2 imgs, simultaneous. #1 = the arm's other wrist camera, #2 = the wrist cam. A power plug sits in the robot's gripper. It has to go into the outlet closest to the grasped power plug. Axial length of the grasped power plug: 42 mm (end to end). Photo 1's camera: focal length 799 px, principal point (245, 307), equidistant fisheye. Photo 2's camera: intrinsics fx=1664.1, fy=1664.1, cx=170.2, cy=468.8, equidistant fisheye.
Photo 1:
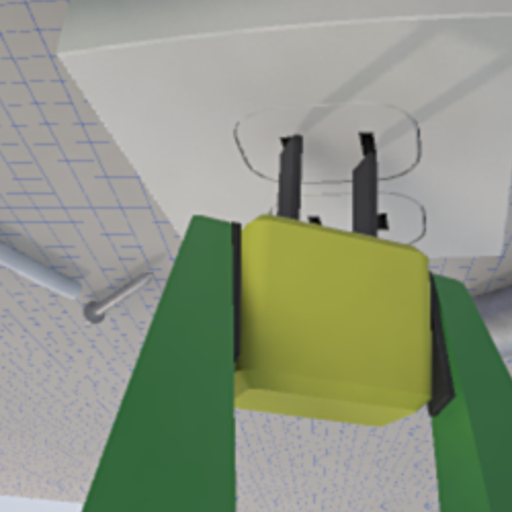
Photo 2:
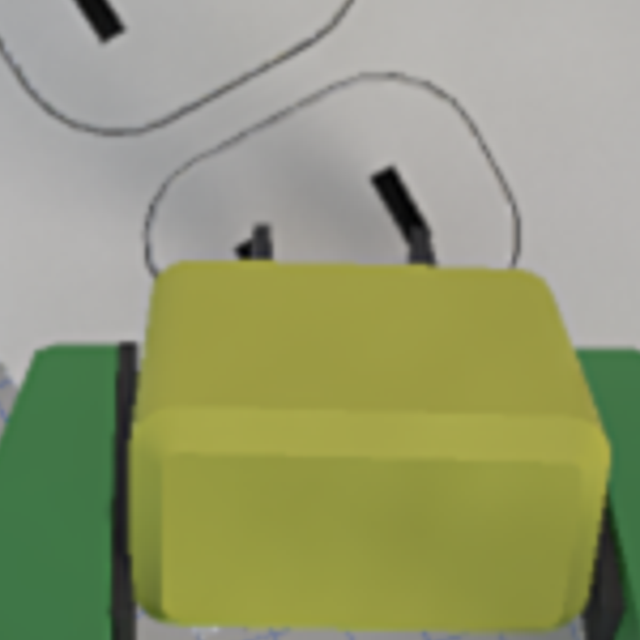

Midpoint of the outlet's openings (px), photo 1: (329, 146)
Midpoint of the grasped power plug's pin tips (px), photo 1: (328, 151)
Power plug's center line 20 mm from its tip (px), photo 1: (326, 266)
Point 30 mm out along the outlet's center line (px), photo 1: (324, 320)
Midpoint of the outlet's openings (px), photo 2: (333, 241)
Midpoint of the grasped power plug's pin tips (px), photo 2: (339, 259)
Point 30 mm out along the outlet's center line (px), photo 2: (353, 419)
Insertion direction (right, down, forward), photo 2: [0.04, -0.52, 0.86]
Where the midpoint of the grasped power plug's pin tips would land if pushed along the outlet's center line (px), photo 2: (337, 251)
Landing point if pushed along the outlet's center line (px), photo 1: (328, 143)
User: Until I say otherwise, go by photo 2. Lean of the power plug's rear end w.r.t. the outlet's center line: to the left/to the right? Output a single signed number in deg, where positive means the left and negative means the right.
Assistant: 0
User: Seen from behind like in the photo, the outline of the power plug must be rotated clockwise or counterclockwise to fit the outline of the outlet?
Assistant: counterclockwise
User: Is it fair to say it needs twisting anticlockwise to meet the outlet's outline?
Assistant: Yes
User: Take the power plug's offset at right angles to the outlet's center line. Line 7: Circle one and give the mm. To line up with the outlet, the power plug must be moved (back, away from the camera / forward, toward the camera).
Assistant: Forward, toward the camera, 1.0 mm
